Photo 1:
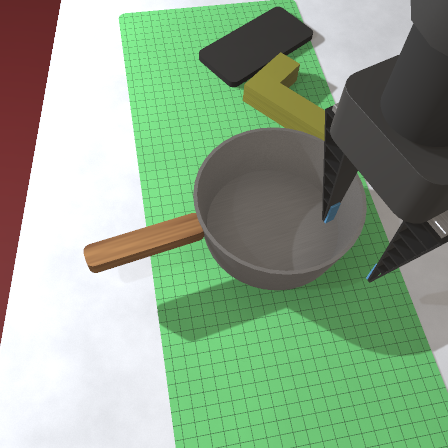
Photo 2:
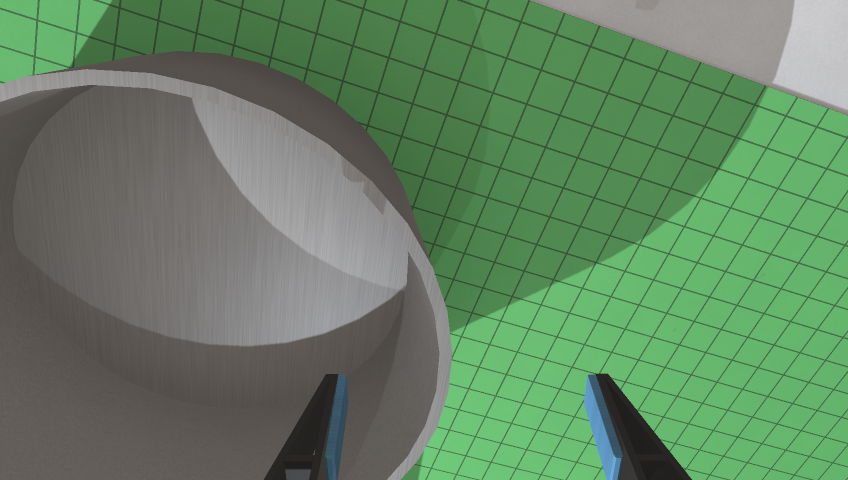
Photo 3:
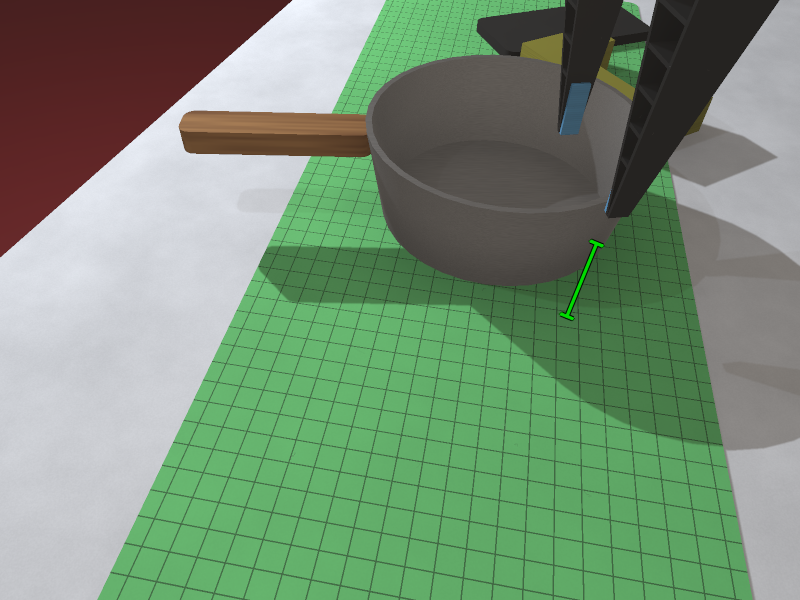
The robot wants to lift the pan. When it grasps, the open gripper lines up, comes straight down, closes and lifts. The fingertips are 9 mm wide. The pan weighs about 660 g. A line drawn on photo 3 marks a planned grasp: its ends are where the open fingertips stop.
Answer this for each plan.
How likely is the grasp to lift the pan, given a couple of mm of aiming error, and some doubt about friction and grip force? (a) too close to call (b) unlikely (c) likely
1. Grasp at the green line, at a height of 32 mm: b
